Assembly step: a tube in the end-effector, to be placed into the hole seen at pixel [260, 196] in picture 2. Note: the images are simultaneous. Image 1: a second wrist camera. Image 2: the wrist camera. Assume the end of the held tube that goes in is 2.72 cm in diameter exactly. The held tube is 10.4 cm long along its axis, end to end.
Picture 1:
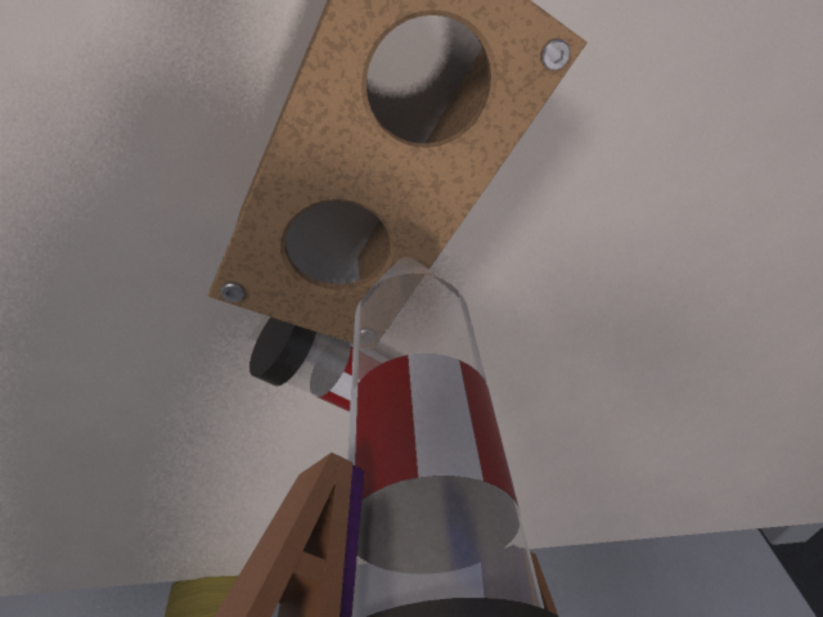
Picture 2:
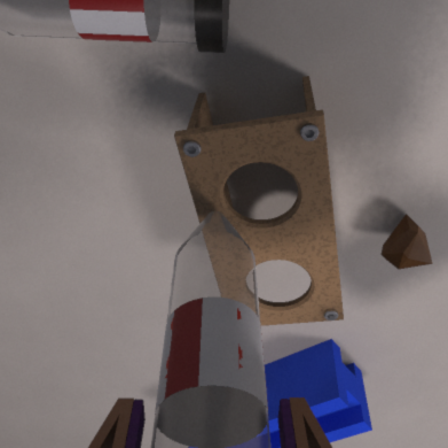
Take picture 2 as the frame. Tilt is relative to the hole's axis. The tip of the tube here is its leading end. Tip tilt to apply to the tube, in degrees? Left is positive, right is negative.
-5°
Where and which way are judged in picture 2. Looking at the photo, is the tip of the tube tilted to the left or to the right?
To the left.
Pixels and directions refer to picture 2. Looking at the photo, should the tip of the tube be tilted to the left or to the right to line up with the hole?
To the right.
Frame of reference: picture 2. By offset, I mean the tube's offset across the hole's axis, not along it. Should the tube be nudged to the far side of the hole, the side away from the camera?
No
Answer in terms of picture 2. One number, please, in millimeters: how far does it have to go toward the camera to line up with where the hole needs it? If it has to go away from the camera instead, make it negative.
+9.7 mm
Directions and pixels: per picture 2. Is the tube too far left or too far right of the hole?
left
